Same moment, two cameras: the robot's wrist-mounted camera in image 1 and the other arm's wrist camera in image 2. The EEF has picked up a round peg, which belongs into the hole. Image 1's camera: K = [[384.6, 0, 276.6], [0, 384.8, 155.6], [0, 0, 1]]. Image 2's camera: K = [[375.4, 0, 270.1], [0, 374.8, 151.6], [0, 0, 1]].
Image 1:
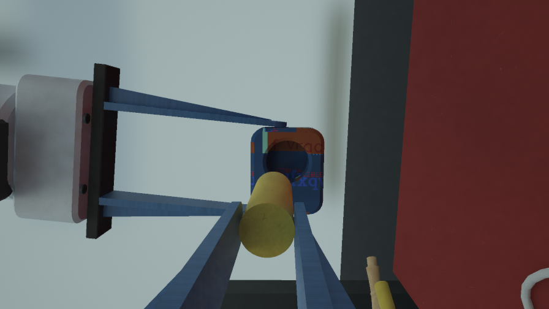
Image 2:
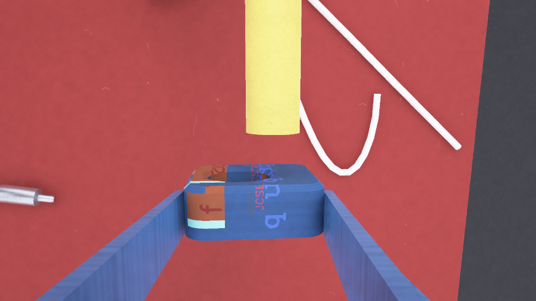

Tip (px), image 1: (273, 189)
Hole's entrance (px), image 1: (287, 162)
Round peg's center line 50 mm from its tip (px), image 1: (268, 220)
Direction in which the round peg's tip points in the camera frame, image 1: [0.02, -0.11, 0.99]
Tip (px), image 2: (272, 132)
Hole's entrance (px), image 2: (238, 173)
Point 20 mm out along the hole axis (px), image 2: (238, 113)
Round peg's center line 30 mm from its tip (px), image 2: (273, 33)
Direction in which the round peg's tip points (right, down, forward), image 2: [0.00, 0.99, 0.16]
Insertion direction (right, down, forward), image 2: [0.00, 0.99, 0.16]
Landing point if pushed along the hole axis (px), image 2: (272, 177)
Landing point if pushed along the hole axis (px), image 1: (274, 183)
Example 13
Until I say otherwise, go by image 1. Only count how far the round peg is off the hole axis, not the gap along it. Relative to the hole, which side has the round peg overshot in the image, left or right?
Left
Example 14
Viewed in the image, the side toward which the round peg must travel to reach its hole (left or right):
Right
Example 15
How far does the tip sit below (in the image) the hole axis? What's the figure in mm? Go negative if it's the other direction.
11
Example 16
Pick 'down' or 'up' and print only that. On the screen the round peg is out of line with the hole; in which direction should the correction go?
up
